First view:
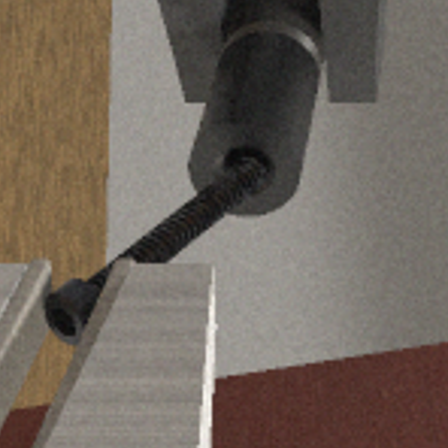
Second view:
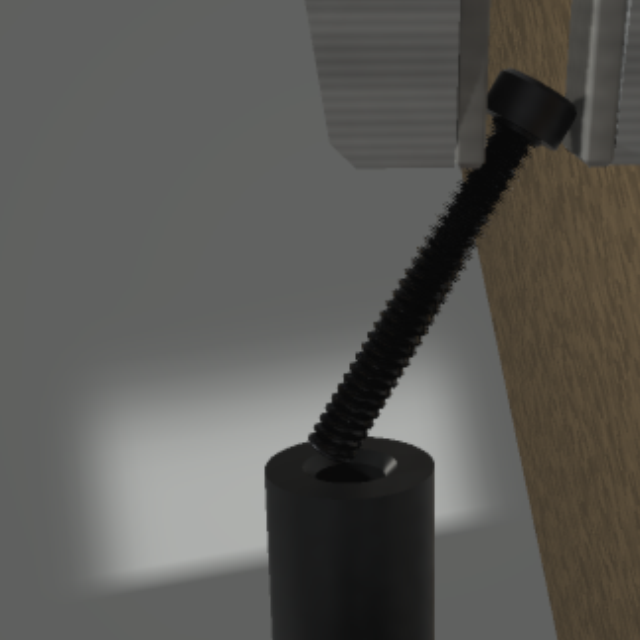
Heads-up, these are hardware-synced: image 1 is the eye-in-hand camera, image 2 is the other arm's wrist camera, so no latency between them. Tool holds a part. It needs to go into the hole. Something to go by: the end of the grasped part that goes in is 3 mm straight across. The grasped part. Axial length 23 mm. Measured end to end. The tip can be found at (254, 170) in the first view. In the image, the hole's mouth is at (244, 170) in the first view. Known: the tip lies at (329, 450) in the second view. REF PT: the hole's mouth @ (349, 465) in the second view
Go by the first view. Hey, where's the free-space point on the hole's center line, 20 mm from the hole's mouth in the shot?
(205, 326)

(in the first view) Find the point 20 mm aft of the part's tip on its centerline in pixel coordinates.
(91, 300)

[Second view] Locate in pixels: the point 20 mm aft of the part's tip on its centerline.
(512, 138)

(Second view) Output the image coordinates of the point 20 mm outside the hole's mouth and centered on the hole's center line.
(341, 113)

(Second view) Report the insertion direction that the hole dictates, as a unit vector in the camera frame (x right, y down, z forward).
[0.01, 0.97, 0.23]

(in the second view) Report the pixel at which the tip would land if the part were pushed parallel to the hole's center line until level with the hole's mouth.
(329, 472)

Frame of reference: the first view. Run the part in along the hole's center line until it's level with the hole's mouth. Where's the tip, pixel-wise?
(256, 161)

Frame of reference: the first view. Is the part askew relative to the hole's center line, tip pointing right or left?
right

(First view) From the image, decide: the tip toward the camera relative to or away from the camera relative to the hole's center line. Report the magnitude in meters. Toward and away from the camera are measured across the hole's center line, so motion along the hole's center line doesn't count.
toward, 0.0013 m

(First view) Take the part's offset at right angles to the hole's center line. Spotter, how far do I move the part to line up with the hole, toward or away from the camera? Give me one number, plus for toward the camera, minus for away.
-1.3 mm
